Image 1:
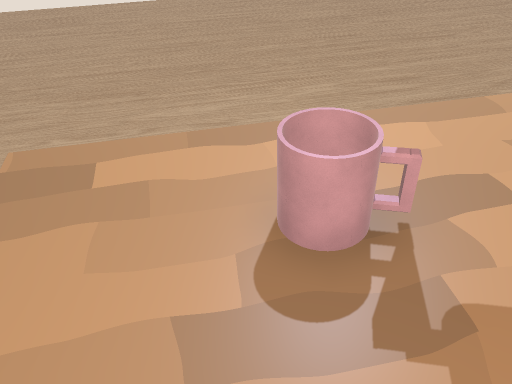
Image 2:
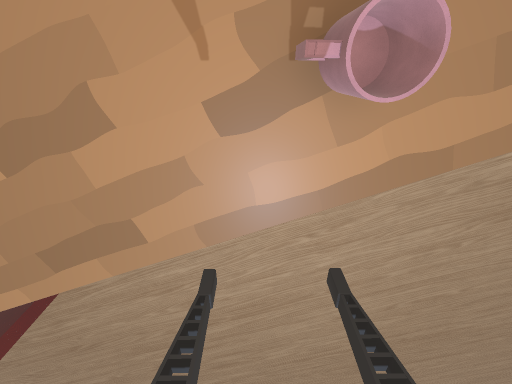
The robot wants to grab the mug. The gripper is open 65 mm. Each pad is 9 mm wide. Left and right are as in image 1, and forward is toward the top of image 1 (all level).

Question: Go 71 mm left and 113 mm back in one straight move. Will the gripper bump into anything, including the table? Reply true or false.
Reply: false
